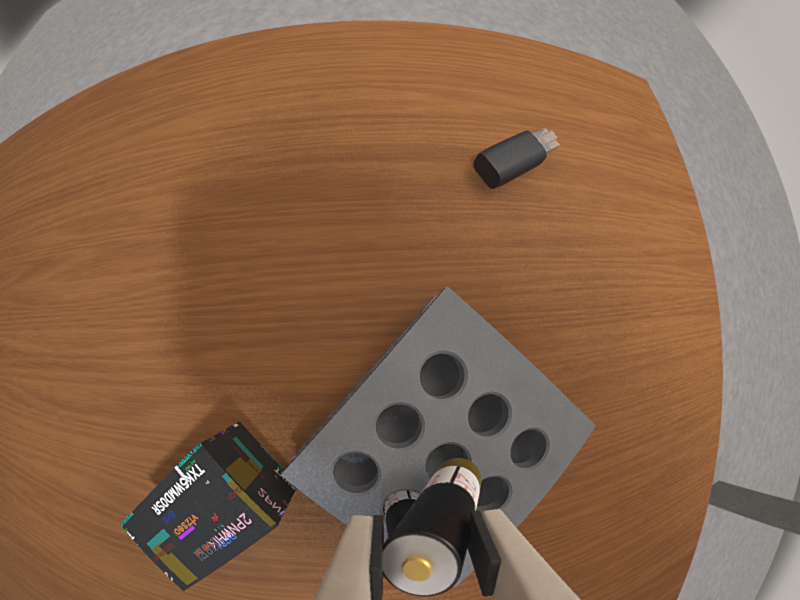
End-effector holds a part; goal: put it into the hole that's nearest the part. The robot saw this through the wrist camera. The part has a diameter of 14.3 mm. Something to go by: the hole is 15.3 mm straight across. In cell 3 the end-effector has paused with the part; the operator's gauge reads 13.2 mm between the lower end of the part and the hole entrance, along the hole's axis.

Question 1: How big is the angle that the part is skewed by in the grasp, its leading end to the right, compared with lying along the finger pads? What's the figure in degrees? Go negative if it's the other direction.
18
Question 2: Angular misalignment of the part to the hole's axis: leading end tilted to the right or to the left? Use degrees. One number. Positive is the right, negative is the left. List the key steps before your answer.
Leading end at (458, 479)
50 mm back along its center line: (418, 566)
If it were straight, that would be at (531, 577)
The difference has a component of 111.0 px to the left
At about 5.8 px/mm, that's 111.0 / 5.8 = 19.1 mm
Its tail end leans asin(19.1 / 50) = 22° that way, so its leading end points to the right
=> 22
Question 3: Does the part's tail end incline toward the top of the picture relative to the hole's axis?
Yes
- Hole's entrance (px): (447, 465)
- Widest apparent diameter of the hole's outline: 45 px
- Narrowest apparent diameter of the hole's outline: 39 px
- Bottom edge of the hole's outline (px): (447, 484)
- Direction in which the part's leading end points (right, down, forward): [0.31, 0.20, 0.93]
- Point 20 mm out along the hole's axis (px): (464, 488)
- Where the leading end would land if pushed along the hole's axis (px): (447, 465)
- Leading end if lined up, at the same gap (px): (458, 479)
